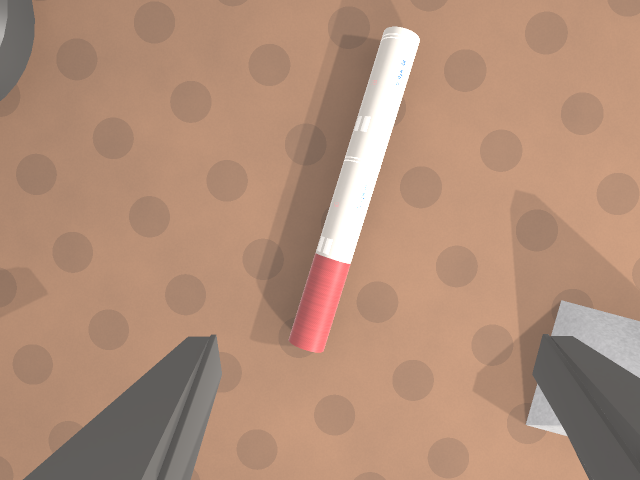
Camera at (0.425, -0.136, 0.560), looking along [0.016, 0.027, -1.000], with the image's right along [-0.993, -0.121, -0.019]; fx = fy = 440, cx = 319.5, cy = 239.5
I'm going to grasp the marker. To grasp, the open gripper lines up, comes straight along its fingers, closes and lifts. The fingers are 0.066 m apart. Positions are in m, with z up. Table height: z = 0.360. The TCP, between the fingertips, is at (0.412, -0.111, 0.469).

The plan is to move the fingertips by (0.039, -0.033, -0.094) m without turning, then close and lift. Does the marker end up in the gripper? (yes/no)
no

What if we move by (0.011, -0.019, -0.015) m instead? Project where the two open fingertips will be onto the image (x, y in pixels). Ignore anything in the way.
(198, 252) and (470, 251)

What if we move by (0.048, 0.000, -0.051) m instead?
(112, 291) and (313, 290)
